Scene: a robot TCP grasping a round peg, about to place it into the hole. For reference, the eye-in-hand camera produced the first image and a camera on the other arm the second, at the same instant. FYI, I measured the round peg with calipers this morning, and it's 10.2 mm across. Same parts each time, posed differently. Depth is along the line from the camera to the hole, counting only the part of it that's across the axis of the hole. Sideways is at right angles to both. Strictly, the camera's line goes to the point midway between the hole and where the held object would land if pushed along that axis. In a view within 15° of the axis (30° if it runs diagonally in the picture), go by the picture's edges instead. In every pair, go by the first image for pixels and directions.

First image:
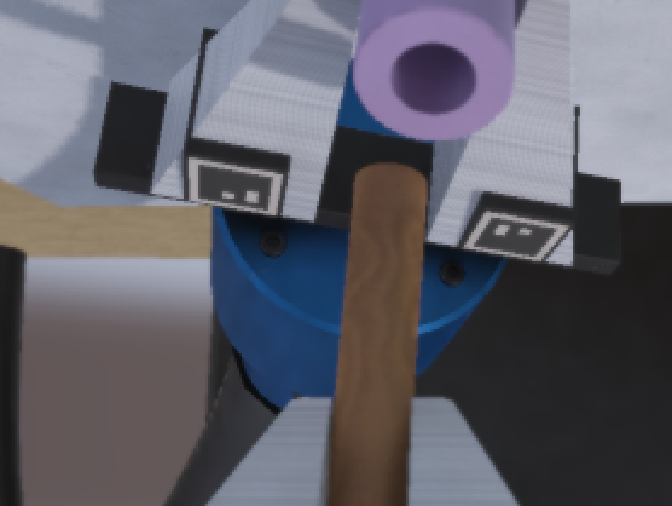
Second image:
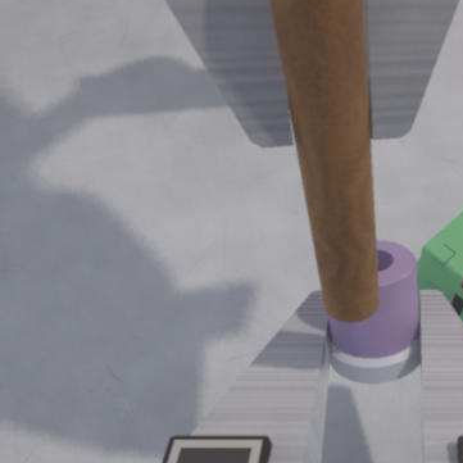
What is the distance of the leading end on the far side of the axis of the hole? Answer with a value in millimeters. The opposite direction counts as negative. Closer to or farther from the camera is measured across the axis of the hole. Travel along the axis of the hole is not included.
17
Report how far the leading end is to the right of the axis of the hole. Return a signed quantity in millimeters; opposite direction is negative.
-4
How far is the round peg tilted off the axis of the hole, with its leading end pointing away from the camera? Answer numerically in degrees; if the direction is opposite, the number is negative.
-14
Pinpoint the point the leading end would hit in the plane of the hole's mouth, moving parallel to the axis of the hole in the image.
(391, 176)

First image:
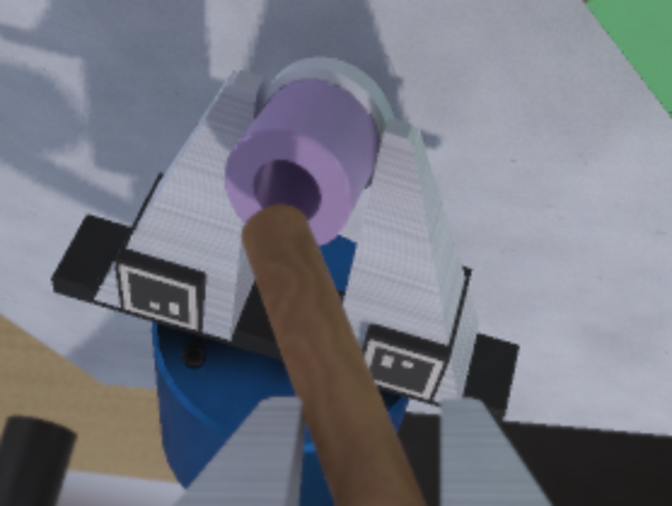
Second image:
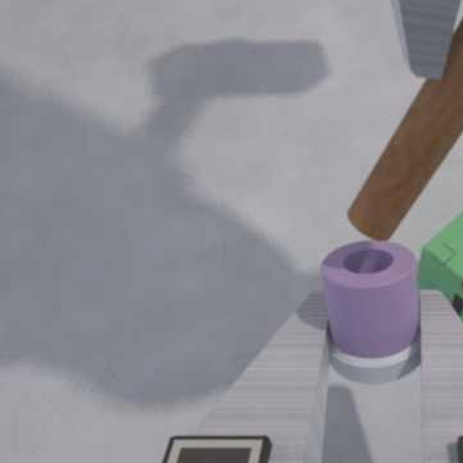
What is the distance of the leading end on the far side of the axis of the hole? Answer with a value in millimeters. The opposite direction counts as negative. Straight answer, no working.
1
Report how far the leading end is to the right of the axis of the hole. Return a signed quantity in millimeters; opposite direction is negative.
1
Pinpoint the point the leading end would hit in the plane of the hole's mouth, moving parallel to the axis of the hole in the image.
(293, 201)

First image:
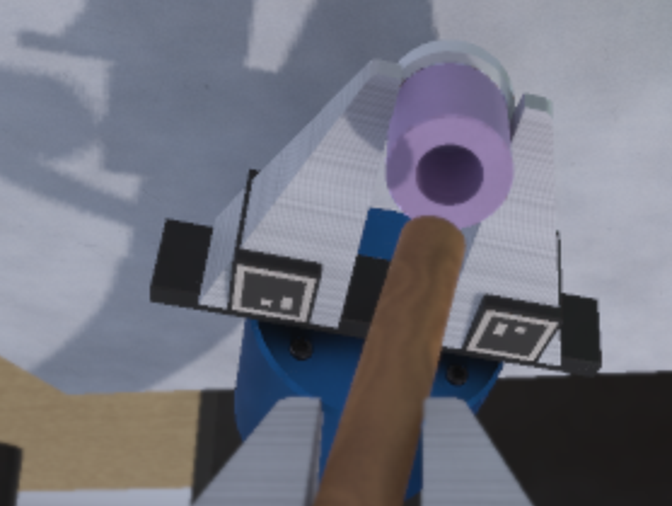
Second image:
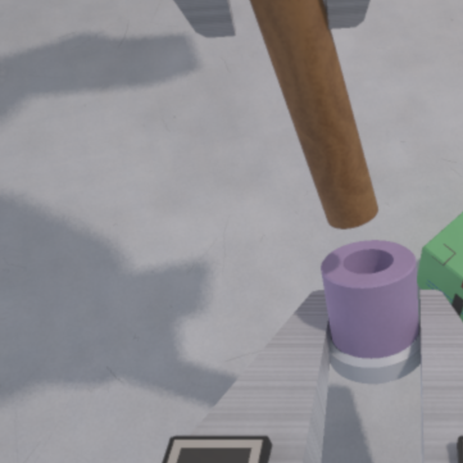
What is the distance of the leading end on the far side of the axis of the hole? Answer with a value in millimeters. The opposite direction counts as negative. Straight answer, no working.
4
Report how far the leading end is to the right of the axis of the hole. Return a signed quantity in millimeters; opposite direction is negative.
-3
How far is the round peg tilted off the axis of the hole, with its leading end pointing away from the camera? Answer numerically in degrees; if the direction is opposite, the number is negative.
-5
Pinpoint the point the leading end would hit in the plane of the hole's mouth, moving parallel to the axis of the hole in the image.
(433, 197)

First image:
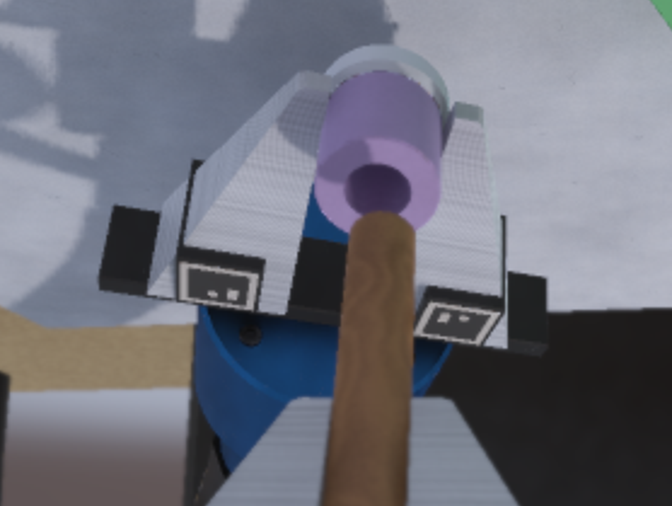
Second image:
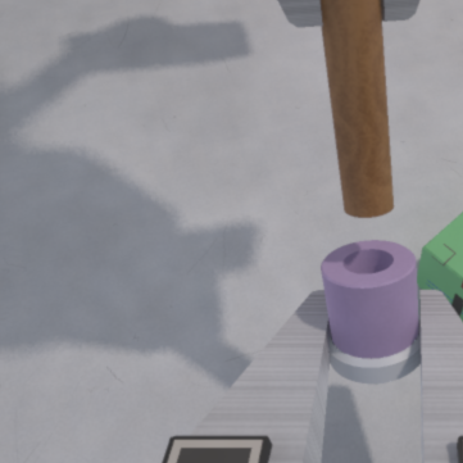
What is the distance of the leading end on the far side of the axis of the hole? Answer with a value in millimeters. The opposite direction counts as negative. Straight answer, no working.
-1
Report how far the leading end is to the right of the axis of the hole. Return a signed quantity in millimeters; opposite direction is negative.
1
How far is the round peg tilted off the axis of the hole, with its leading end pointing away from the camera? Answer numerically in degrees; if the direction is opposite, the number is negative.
0
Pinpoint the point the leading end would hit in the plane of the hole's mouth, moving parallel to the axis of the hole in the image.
(385, 189)

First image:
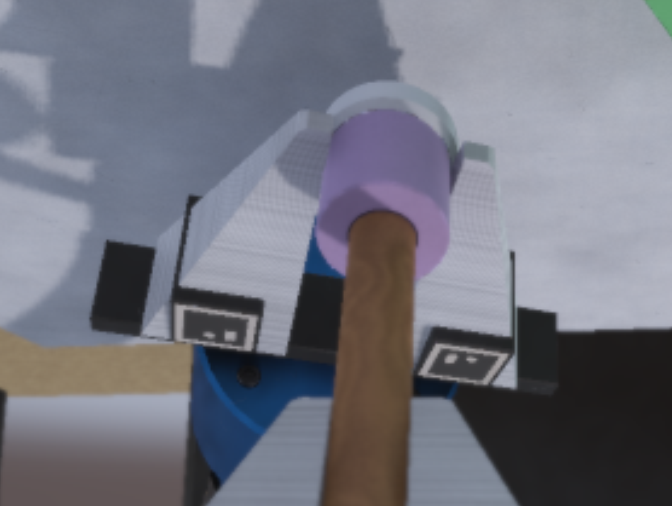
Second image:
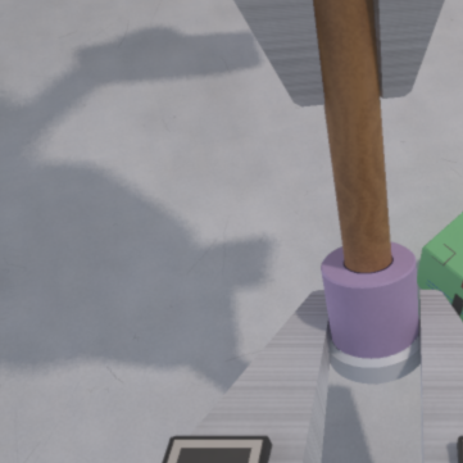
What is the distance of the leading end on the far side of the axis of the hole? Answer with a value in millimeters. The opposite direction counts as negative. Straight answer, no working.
0
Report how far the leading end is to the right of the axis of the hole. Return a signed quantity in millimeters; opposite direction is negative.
0
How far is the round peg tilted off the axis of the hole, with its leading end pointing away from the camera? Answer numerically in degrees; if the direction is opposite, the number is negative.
0
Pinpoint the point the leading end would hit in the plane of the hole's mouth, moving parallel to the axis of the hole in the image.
(382, 238)

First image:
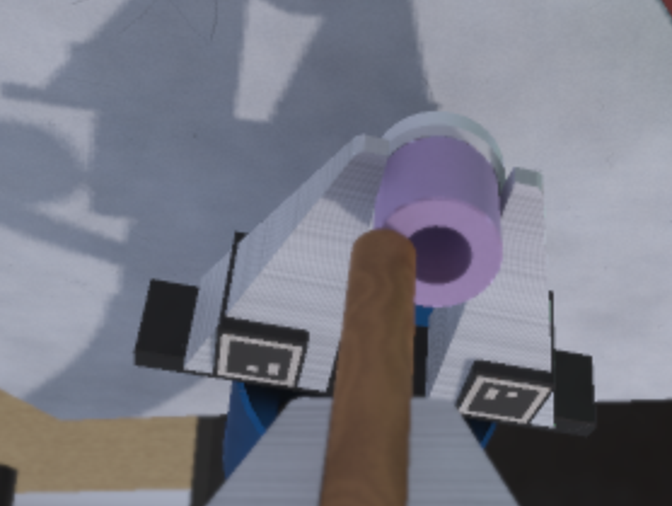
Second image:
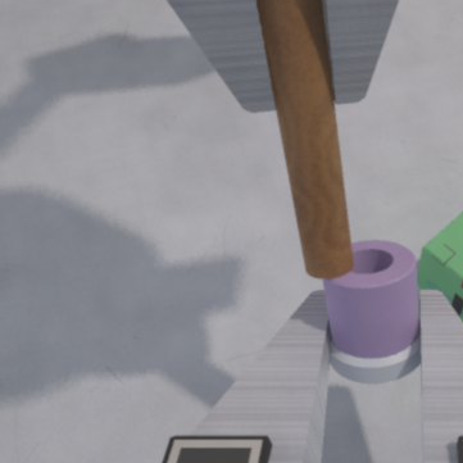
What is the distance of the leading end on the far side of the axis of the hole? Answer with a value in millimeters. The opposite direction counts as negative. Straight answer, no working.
0
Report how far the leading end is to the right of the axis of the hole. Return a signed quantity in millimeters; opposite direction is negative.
-8
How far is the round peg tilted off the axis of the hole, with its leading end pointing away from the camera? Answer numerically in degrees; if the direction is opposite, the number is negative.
0
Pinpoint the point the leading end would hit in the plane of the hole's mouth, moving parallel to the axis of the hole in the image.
(383, 255)
